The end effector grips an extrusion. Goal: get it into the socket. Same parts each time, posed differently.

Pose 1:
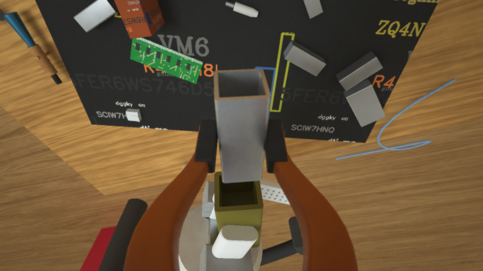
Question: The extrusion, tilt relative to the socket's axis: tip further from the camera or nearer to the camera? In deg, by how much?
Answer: 0 degrees

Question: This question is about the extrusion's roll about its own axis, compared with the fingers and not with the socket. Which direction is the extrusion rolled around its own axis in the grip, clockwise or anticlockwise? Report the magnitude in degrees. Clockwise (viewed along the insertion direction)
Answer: Anticlockwise, 5 degrees
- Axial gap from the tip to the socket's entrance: 17.4 mm

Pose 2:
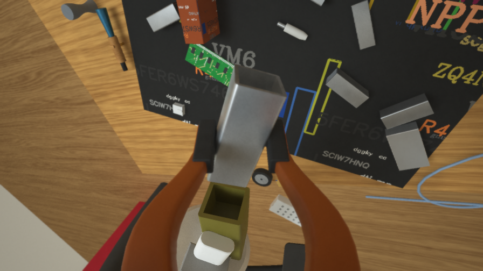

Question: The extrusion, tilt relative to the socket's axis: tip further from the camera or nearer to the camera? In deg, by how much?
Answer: Nearer, 6 degrees

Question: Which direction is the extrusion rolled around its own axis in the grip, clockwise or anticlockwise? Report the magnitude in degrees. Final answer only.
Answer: Anticlockwise, 2 degrees
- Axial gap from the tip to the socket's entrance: 33.7 mm

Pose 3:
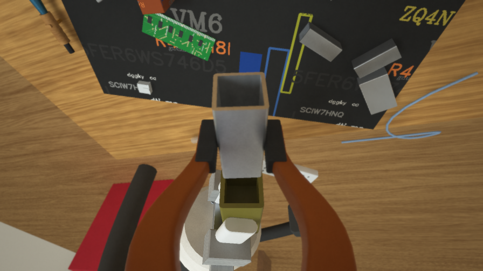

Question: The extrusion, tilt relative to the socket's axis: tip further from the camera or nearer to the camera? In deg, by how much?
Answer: 0 degrees

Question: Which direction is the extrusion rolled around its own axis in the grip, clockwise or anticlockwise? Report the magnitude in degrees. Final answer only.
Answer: Anticlockwise, 2 degrees
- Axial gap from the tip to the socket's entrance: 26.3 mm

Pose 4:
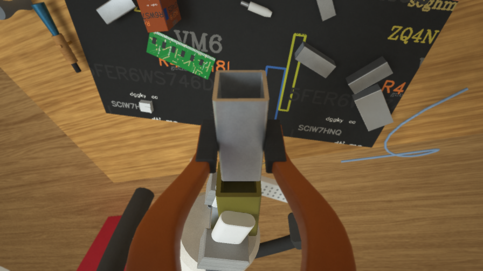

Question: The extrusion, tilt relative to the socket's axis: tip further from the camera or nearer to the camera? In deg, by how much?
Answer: Further, 2 degrees

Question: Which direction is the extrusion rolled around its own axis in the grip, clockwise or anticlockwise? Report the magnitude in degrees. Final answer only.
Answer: 0 degrees
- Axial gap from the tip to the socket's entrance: 20.3 mm

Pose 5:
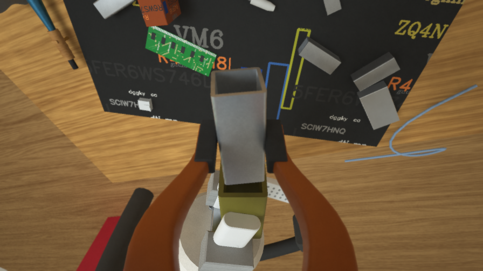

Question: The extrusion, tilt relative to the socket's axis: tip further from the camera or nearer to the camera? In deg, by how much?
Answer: Nearer, 3 degrees

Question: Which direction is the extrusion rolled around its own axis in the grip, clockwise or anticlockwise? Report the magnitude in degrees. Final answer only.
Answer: Anticlockwise, 5 degrees
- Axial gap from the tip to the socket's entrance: 11.6 mm

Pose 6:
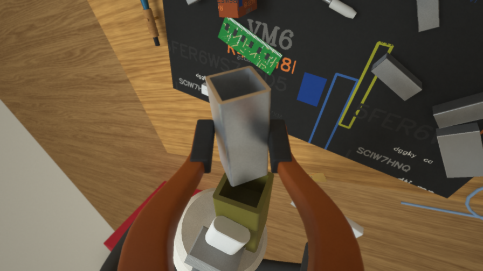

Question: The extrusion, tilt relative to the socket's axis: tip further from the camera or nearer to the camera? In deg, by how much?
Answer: Nearer, 1 degree

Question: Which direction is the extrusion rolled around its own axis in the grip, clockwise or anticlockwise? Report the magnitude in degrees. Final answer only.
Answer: Anticlockwise, 21 degrees
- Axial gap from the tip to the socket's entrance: 9.4 mm

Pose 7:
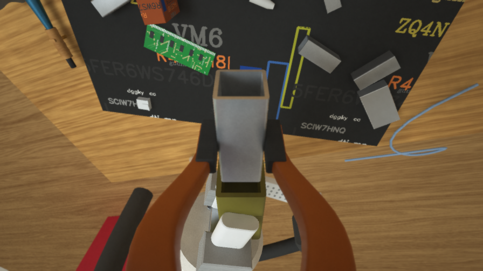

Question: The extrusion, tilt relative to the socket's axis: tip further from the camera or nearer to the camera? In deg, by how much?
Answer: 0 degrees

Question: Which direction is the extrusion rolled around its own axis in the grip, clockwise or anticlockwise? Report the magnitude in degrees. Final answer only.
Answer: 0 degrees
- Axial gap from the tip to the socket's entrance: 9.1 mm

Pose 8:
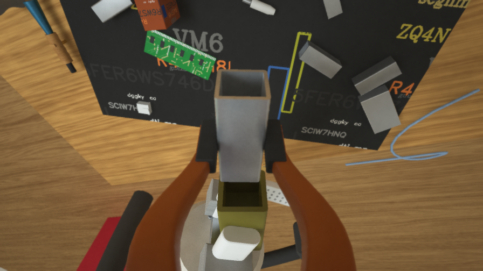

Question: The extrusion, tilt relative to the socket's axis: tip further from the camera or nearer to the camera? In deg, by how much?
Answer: 0 degrees

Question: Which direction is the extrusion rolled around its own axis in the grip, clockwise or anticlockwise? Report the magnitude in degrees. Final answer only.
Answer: 0 degrees
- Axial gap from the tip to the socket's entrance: 13.5 mm
